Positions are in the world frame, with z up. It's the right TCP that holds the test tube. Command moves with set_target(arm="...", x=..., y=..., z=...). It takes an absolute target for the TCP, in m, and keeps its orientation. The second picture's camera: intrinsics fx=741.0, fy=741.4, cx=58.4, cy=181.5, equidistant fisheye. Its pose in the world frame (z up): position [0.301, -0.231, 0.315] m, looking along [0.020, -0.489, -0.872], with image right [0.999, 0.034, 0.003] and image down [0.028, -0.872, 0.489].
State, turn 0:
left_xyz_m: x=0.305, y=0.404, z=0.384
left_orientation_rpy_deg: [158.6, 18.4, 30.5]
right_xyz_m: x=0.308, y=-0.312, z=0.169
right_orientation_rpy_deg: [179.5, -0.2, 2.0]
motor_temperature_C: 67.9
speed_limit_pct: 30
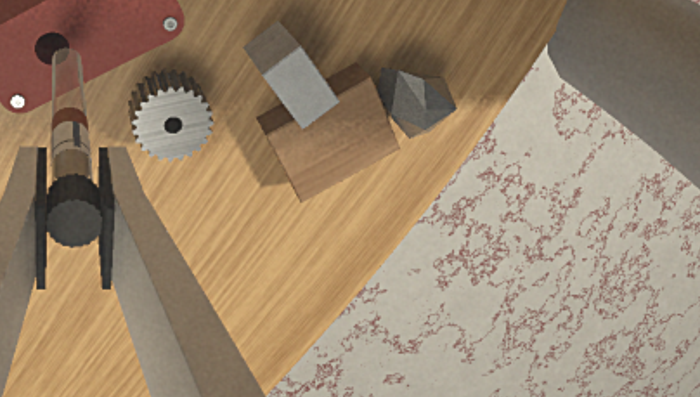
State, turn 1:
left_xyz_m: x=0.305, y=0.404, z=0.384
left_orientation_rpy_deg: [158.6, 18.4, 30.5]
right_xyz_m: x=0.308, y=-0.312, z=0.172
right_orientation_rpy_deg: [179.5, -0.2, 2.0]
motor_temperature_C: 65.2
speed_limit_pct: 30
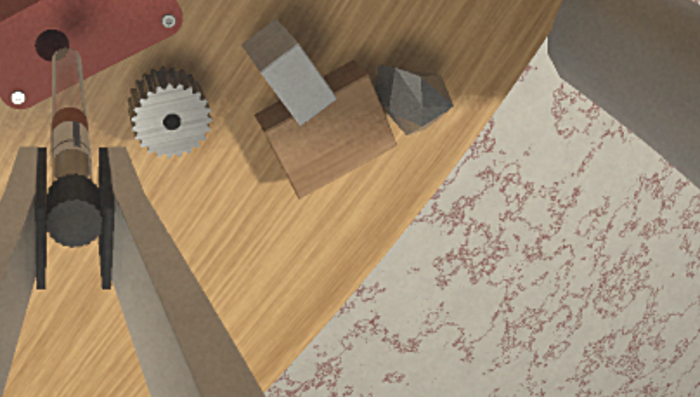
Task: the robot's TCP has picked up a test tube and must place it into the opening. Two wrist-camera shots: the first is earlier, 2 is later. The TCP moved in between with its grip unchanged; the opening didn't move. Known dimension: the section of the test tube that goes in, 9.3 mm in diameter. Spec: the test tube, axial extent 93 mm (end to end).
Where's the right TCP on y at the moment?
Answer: -0.312 m

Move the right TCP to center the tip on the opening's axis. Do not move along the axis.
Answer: set_target(arm="right", x=0.303, y=-0.312, z=0.172)
